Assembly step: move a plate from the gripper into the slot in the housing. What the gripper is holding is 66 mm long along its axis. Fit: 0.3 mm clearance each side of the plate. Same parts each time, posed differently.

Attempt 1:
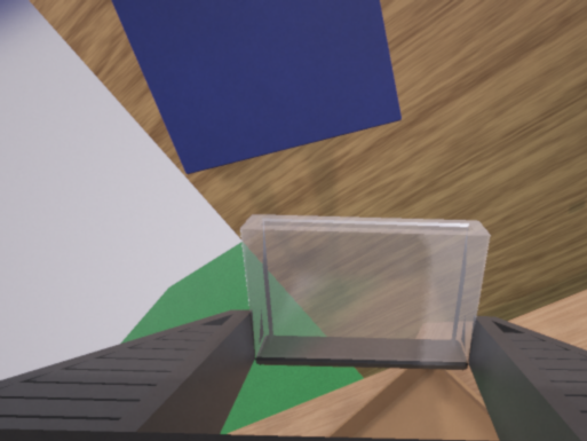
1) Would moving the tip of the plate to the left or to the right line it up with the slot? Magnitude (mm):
right, 13 mm
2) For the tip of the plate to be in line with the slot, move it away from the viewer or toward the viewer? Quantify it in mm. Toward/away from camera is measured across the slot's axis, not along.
toward, 2 mm
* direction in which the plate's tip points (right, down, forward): [0.23, 0.88, 0.42]

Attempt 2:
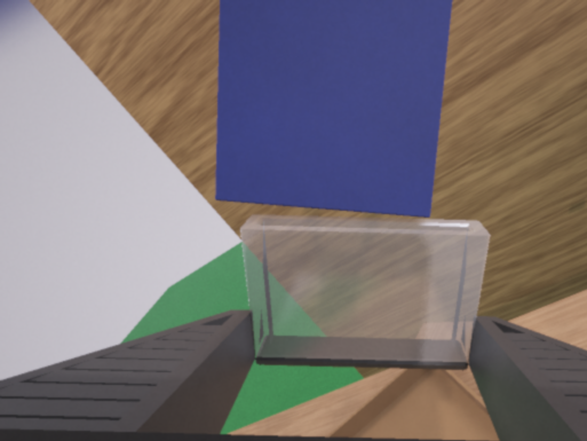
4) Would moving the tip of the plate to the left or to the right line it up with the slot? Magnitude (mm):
right, 7 mm
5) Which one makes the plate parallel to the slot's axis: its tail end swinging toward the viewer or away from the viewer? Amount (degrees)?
toward, 16.5 degrees
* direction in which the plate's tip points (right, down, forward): [-0.08, 0.99, 0.15]

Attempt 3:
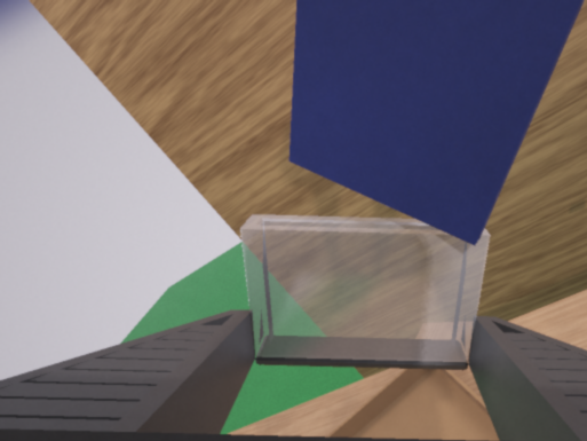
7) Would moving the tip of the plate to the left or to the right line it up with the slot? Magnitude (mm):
left, 2 mm
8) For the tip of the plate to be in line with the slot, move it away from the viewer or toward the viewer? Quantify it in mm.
0 mm
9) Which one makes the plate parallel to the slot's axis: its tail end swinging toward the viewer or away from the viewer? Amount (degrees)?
away, 14.9 degrees
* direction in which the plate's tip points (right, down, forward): [-0.17, 0.75, 0.64]

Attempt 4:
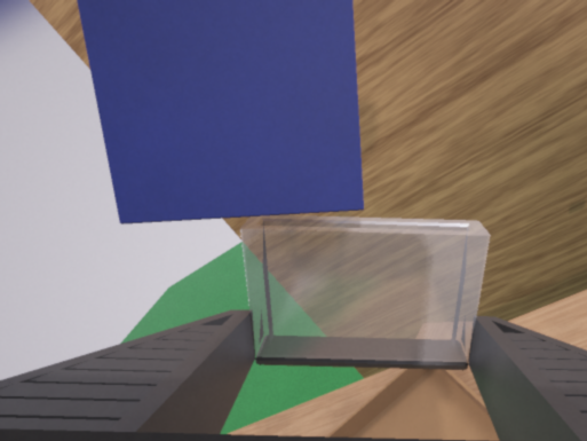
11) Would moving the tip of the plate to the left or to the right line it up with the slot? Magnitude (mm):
right, 20 mm
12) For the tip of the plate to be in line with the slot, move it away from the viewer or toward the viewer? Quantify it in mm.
away, 5 mm
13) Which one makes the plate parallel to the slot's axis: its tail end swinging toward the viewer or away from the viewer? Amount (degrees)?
toward, 12.9 degrees
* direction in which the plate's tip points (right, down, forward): [0.05, 0.97, 0.22]
